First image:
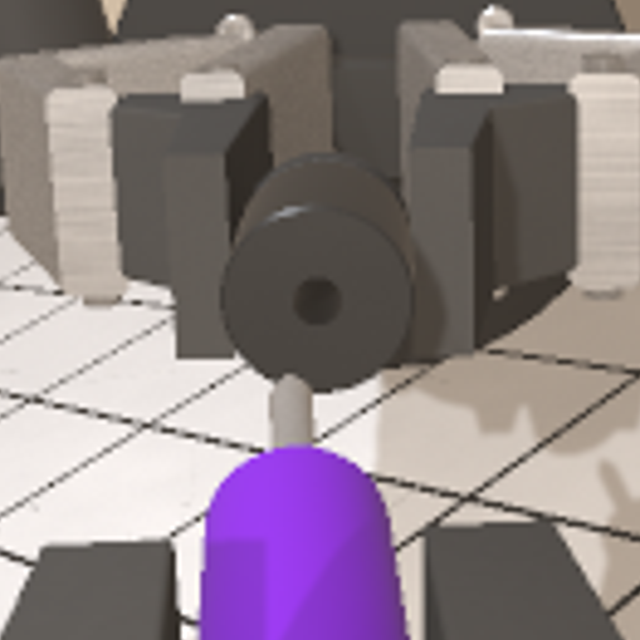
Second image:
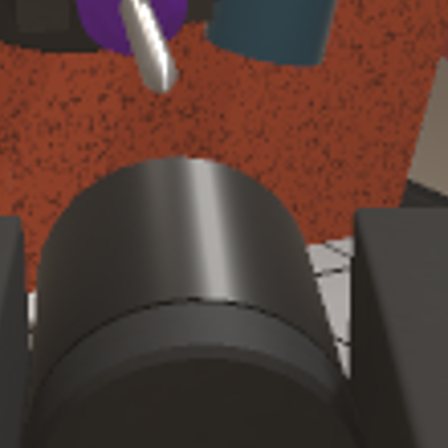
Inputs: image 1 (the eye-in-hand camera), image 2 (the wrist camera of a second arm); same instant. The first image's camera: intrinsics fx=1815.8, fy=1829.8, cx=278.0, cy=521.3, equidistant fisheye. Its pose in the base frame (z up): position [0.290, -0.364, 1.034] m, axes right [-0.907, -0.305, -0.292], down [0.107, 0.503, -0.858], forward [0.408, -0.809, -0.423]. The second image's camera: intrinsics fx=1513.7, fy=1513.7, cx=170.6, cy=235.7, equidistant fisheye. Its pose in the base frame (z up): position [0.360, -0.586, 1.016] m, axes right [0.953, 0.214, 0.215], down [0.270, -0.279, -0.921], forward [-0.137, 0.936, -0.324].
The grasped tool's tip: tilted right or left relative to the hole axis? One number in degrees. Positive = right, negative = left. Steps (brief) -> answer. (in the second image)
Tip at [165, 91]
20 mm back along its center line: [140, 23]
If it were straight, that would be at [155, 20]
The difference has a component of 15.3 px left
At about 11.05 px/mm, that's 15.3 / 11.05 = 1.4 mm
Its rear end leans asin(1.4 / 20) = 4° that way, so its tip points right
Answer: +4
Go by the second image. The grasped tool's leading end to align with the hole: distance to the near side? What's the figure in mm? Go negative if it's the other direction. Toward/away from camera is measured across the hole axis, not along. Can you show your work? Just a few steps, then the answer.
The second image: tip at [165, 91], hole at [174, 282]
The first image: tip at [289, 377], hole at [317, 301]
Let g be the gap along the axis, d the offset away from the second image's camera, and s the offset to the right in the second image
s ≈ 1.0 mm
In the second image it looks 14.9 mm out along the axis: 0.44 g - 0.9 d + 0.01 s = 14.9
In the first image it looks 5.5 mm out along the axis: 0.28 g + 0.96 d + 0.08 s = 5.5
Solving: g = 28.4 mm, d = -2.6 mm
Answer: -2.6
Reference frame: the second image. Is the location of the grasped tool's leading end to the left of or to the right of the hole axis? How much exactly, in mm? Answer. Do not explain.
Right, 1.0 mm
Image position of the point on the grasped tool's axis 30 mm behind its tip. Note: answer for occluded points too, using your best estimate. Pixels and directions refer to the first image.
[298, 551]
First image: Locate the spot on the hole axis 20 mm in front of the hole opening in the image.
[307, 374]
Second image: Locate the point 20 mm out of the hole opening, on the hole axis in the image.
[161, 162]
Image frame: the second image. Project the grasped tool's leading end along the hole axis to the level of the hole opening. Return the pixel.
[185, 243]
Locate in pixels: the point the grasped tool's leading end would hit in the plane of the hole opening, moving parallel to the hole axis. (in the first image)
[307, 272]
